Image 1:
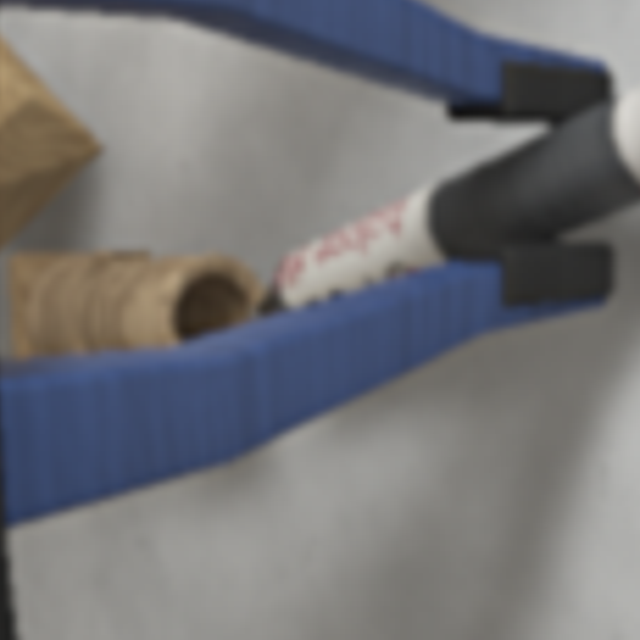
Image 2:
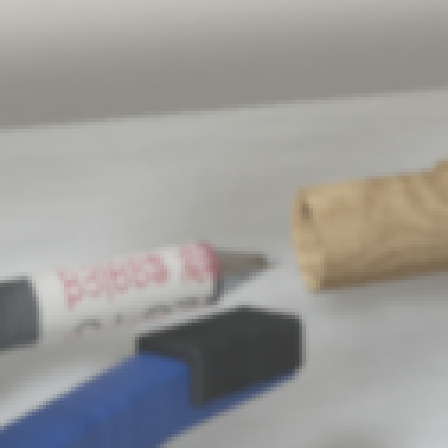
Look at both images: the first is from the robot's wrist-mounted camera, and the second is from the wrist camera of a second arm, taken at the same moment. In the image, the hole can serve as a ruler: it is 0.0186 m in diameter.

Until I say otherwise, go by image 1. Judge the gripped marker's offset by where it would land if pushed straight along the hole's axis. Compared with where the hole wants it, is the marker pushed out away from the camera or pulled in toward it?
Pushed out

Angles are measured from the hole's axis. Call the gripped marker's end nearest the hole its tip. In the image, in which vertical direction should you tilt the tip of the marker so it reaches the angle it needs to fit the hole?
Up
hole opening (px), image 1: [219, 320]
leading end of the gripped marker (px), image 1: [252, 316]
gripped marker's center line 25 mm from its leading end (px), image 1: [325, 284]
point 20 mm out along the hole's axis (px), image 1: [276, 320]
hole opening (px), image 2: [305, 240]
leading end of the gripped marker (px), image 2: [281, 259]
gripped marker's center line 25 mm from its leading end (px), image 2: [187, 278]
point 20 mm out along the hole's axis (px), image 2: [225, 252]
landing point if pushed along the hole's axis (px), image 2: [307, 255]
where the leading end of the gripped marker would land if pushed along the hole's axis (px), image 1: [234, 316]

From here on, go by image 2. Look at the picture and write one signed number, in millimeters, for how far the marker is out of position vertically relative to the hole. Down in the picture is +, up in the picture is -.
+3.6 mm

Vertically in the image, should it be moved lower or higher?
Higher
